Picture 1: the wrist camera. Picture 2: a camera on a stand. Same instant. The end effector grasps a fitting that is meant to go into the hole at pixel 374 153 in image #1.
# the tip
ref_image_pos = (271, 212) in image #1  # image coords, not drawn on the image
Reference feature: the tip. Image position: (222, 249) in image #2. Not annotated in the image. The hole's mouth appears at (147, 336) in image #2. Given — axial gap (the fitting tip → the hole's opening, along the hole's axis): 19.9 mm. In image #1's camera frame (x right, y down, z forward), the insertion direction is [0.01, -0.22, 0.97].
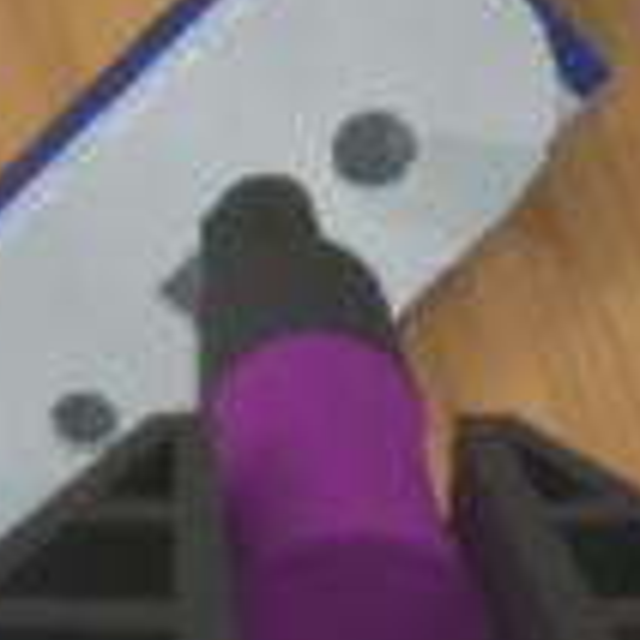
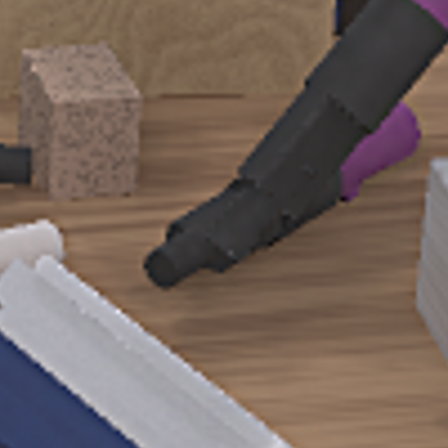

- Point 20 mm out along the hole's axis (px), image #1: (397, 206)
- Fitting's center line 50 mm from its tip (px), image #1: (309, 415)
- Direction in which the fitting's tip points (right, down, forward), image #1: [0.01, -0.22, 0.97]
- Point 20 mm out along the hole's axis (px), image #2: (218, 249)
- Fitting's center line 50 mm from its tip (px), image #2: (405, 26)
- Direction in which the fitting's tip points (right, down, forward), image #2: [-0.63, 0.77, 0.04]
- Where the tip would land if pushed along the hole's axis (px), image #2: (150, 337)
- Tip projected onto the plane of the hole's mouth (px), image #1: (261, 159)

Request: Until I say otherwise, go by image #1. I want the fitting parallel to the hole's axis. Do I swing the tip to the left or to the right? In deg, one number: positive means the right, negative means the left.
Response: 0
